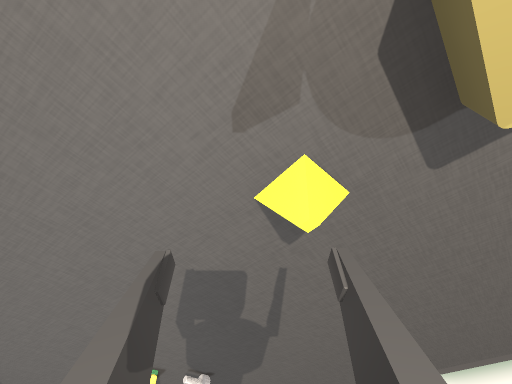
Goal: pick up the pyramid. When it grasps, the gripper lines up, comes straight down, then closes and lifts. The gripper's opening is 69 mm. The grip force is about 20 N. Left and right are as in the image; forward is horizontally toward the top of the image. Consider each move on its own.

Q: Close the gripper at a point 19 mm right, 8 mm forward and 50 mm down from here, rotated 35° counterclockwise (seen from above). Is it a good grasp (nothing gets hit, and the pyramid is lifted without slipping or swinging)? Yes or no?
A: No

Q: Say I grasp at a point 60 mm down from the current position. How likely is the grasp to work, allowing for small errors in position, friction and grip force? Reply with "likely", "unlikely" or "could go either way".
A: unlikely

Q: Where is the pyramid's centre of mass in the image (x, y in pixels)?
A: (303, 203)

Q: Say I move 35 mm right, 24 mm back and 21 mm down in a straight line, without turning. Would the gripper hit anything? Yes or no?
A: No
